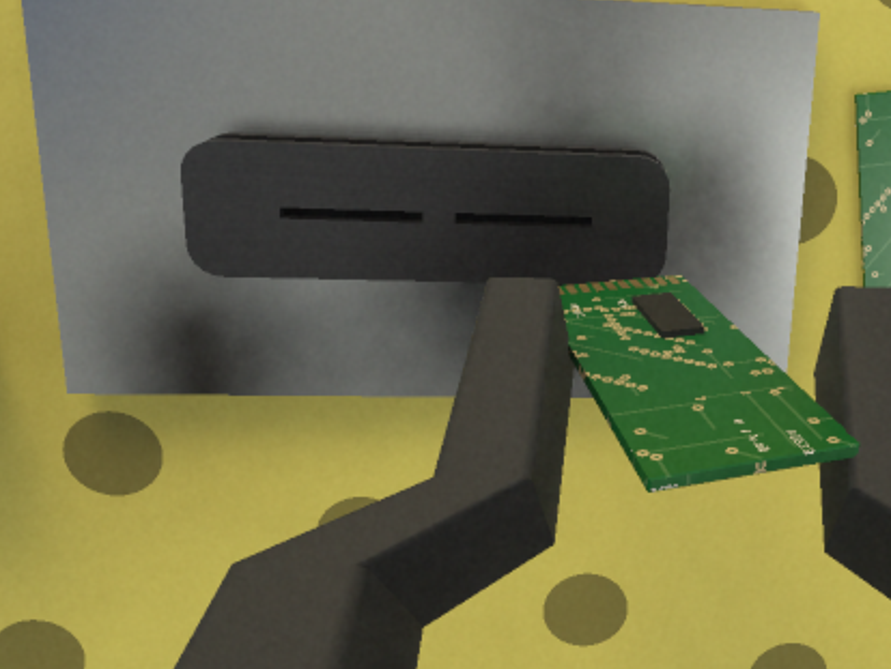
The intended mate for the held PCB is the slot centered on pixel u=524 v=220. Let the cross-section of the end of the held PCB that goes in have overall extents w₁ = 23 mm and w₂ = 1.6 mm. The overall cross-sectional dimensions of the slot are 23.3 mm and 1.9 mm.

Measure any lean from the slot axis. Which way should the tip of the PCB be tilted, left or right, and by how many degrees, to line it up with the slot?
Right, 14 degrees

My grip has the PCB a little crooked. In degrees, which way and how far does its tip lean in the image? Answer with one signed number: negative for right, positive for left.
14°

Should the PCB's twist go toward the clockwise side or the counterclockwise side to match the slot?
clockwise

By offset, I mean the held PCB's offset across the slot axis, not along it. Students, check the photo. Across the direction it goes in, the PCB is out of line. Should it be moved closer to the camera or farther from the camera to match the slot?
Closer

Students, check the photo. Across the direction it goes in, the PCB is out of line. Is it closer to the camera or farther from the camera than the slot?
Farther

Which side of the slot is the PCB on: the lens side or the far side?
the far side

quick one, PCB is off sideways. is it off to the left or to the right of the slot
to the right

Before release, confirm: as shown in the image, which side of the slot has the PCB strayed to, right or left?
Right

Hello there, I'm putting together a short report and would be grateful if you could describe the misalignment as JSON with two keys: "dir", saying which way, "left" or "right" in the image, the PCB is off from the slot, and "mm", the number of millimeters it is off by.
{"dir": "right", "mm": 14.5}
